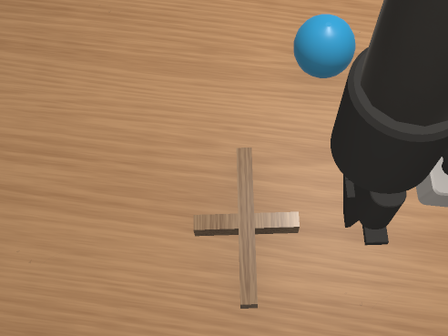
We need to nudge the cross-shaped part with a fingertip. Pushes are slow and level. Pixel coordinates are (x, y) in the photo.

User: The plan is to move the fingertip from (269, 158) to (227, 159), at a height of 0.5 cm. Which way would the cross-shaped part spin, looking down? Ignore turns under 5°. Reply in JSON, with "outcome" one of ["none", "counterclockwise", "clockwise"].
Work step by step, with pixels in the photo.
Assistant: In the photo, it goes mostly left.
The center of mass is at (246, 224).
The push's line passes above the center of mass.
Pushing left, above the center of mass, turns it counterclockwise.
Answer: {"outcome": "counterclockwise"}
